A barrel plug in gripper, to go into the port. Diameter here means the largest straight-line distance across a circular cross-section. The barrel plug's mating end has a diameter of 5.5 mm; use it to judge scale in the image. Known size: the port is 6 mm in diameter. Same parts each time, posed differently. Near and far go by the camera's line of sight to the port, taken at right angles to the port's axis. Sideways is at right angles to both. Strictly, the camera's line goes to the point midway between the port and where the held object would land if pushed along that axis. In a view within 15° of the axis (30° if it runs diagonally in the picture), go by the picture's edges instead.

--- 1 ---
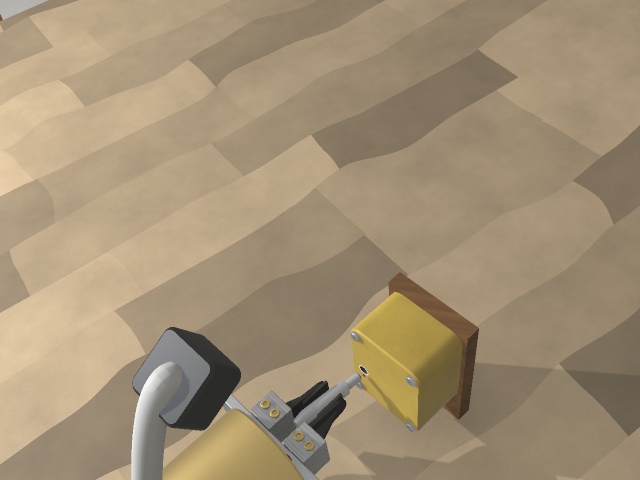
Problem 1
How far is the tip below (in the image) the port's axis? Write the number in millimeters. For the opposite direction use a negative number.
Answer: 0.8

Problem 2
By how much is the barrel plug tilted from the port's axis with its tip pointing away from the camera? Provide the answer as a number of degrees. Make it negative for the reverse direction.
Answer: -4

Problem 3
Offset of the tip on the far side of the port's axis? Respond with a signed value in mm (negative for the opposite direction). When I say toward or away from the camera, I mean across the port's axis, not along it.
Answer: 1.8

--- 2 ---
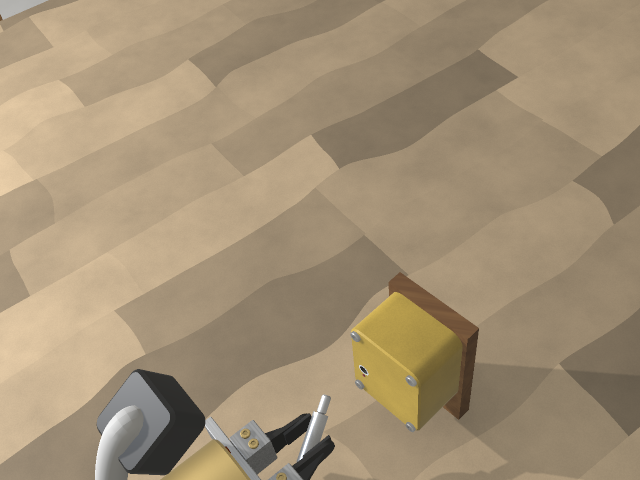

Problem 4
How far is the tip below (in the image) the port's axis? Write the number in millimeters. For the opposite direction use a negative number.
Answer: -3.6

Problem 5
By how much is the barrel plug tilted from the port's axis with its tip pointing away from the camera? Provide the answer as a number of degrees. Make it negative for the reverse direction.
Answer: -17

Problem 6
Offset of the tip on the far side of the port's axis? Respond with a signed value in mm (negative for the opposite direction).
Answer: 1.4

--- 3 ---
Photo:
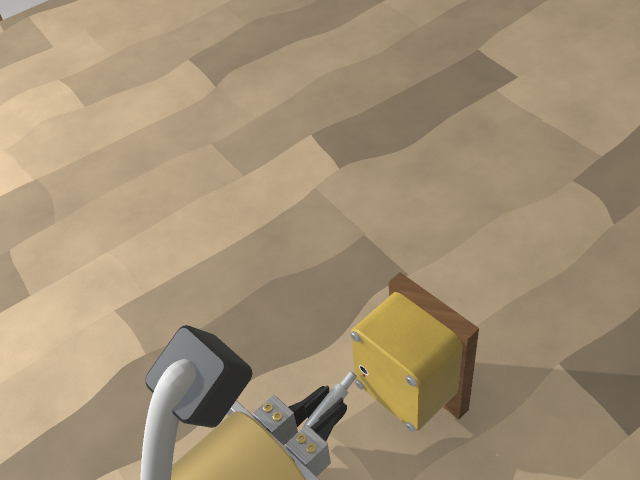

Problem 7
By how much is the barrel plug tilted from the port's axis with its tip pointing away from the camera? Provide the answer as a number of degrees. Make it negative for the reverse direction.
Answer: -10

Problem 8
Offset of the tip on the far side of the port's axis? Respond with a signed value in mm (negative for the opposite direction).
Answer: 9.6

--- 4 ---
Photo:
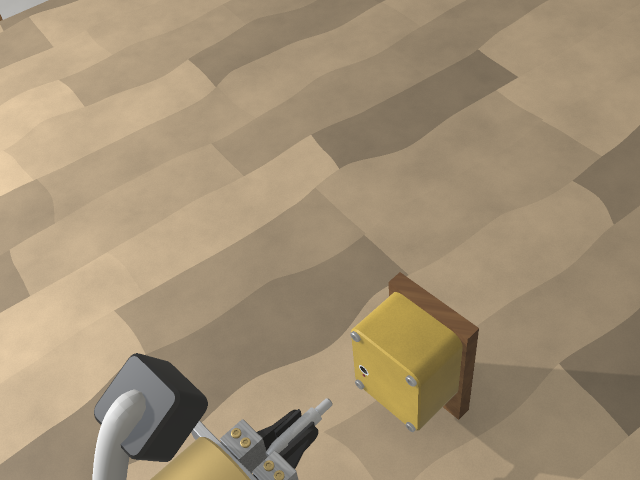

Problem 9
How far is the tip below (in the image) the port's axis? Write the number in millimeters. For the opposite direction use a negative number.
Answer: 0.0

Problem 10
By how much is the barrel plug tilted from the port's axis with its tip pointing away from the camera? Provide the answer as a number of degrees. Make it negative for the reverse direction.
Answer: 0

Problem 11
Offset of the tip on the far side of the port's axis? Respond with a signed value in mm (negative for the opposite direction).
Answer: 0.0

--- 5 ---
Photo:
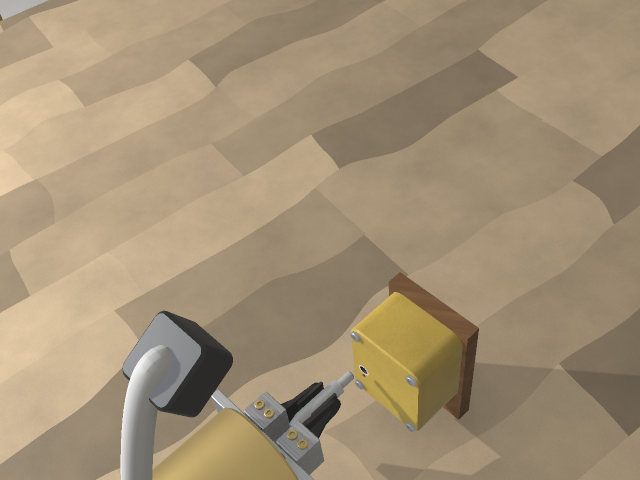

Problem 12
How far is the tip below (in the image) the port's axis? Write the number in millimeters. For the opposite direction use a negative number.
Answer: -2.9

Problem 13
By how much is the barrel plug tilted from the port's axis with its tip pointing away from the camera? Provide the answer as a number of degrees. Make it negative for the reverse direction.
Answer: 0

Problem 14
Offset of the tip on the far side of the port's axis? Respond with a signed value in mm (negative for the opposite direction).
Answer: -2.6

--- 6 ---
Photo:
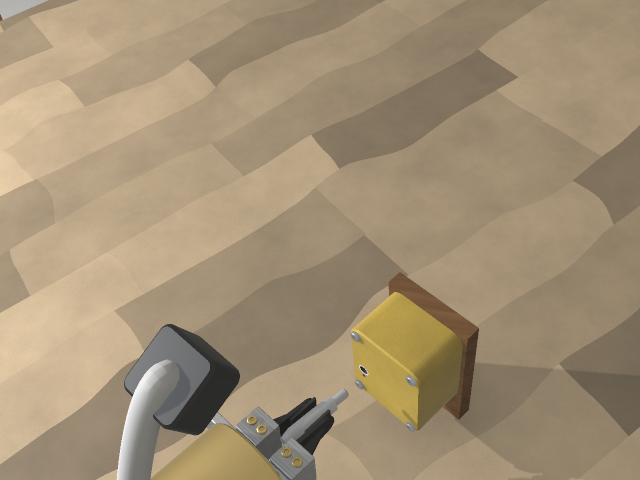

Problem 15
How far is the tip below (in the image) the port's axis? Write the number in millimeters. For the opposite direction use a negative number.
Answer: 2.5

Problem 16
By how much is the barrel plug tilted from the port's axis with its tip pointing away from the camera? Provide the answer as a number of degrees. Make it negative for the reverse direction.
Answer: 5

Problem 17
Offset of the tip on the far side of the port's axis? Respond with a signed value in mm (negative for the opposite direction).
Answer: -5.5

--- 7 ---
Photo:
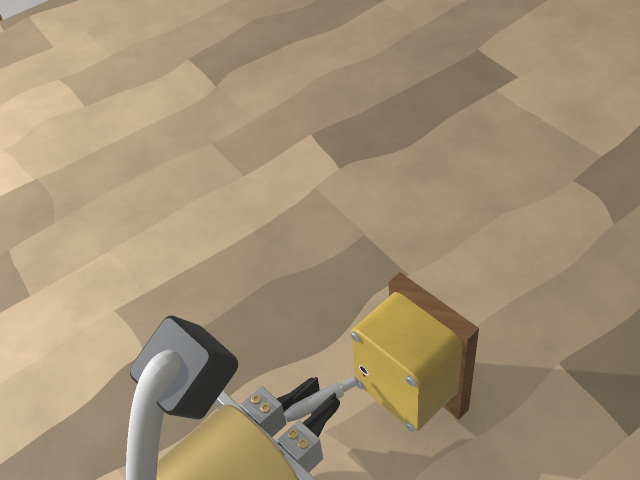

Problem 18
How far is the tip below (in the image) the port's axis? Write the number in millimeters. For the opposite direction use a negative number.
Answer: 1.5

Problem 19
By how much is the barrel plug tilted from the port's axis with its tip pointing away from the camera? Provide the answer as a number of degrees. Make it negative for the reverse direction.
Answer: -7

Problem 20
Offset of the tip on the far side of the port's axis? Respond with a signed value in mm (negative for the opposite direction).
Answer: 4.1

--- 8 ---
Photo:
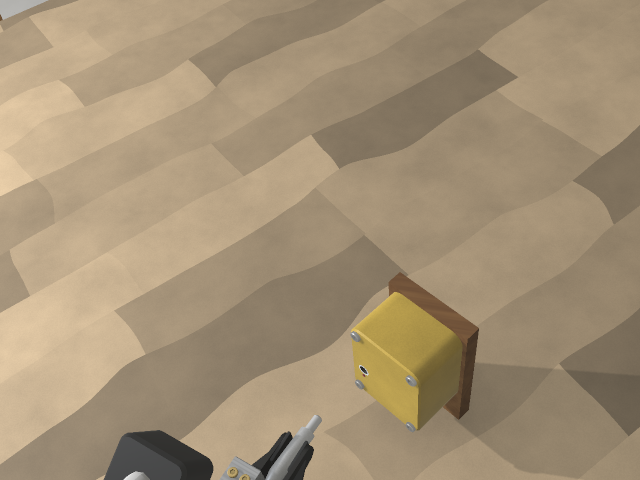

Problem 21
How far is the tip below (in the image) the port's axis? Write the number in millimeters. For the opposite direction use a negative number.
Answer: 2.4

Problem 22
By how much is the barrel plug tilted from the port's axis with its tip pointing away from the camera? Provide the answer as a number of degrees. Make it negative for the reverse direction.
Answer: 5

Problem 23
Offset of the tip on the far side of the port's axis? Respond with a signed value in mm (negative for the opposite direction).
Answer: -1.2
